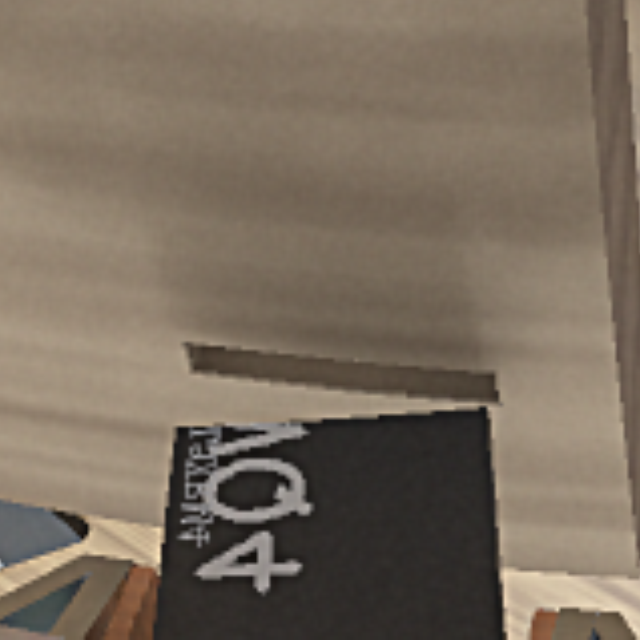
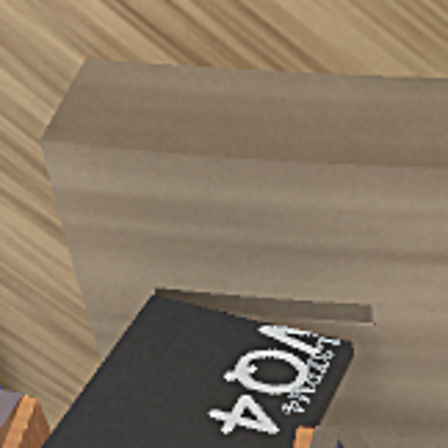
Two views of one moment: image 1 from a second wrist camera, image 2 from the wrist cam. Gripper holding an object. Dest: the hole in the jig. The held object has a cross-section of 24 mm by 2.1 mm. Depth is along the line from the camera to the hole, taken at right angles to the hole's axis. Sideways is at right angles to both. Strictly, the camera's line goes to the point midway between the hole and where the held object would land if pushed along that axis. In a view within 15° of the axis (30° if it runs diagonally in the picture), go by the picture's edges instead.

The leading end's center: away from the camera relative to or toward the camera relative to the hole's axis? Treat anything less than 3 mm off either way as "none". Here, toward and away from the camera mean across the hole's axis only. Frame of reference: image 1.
none
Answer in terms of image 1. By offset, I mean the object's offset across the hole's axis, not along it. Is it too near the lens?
No
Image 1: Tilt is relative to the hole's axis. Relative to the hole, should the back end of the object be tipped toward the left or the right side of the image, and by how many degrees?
Toward the left side, 12 degrees
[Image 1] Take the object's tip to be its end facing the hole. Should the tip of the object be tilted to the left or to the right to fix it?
The tip should be tilted to the right.
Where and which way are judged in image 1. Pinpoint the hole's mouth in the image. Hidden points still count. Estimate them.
(338, 375)
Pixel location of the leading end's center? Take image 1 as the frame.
(332, 426)
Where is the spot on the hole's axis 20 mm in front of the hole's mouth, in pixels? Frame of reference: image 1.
(269, 570)
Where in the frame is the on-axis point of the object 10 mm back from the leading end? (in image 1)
(329, 527)
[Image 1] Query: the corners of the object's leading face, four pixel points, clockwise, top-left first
(175, 425), (487, 404), (491, 423), (182, 443)
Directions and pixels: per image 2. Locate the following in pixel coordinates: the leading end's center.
(250, 324)
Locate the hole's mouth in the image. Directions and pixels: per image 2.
(261, 307)
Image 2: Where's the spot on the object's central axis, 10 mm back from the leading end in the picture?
(212, 386)
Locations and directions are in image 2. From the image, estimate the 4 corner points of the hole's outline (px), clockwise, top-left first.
(153, 288), (370, 306), (372, 324), (157, 306)
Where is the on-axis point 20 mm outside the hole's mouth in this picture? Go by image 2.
(226, 445)
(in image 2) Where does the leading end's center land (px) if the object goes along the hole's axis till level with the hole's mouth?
(257, 298)
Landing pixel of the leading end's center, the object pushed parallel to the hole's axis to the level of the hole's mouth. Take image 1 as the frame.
(345, 389)
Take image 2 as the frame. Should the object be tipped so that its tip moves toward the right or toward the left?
Its tip should move toward the left.
